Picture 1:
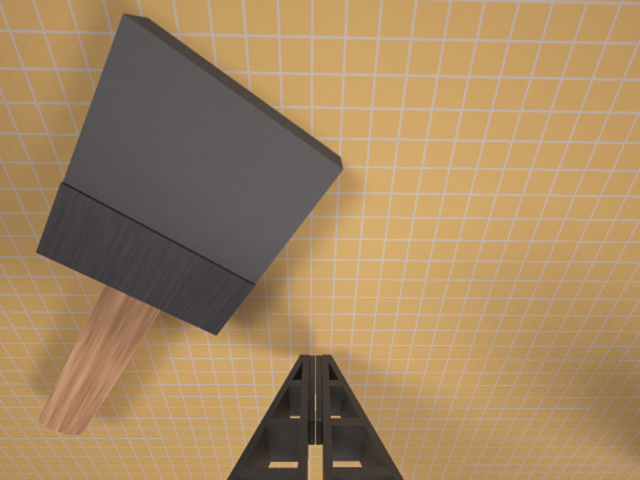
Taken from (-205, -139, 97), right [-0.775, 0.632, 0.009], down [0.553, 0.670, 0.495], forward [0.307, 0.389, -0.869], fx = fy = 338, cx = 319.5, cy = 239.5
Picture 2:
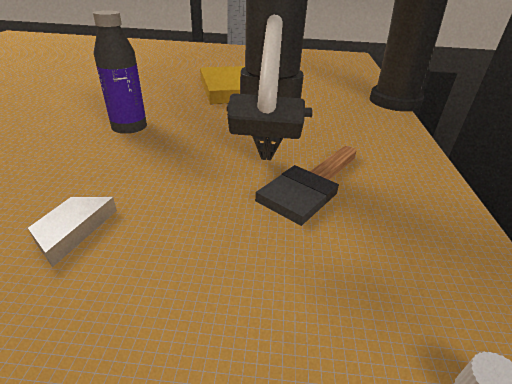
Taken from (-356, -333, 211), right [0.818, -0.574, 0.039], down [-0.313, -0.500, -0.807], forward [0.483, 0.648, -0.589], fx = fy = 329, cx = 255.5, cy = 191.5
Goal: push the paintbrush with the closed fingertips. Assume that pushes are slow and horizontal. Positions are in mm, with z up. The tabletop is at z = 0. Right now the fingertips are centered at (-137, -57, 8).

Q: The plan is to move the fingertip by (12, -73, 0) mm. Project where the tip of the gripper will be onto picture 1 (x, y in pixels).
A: (136, 262)

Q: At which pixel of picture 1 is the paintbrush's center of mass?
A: (152, 267)

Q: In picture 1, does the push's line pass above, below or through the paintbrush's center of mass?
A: Through it

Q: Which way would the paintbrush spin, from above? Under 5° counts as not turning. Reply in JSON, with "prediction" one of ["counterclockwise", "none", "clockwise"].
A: {"prediction": "none"}

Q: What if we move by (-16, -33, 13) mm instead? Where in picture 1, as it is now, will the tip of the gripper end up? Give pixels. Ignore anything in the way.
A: (286, 321)

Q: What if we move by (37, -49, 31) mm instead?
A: (105, 424)
